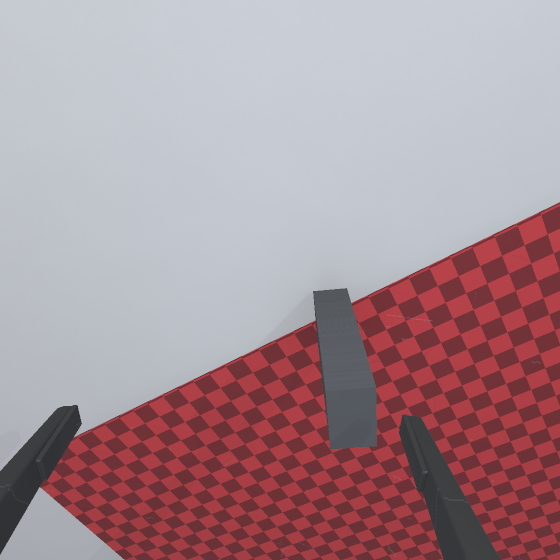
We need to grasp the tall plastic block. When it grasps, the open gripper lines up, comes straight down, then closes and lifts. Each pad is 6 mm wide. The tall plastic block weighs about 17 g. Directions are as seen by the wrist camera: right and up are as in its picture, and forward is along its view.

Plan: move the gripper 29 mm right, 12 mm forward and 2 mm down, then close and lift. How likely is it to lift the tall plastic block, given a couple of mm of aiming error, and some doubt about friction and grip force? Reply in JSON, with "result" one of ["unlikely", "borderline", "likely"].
{"result": "borderline"}
